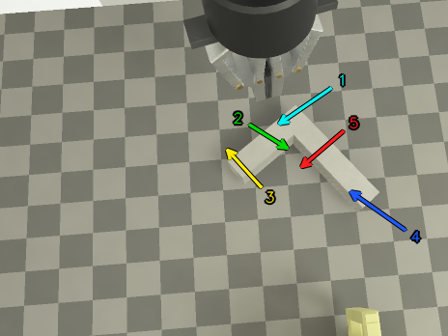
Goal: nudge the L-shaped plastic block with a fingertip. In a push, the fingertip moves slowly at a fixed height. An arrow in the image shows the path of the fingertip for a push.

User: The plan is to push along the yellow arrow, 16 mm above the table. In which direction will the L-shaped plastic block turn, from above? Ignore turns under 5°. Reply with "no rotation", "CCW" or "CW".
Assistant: CW
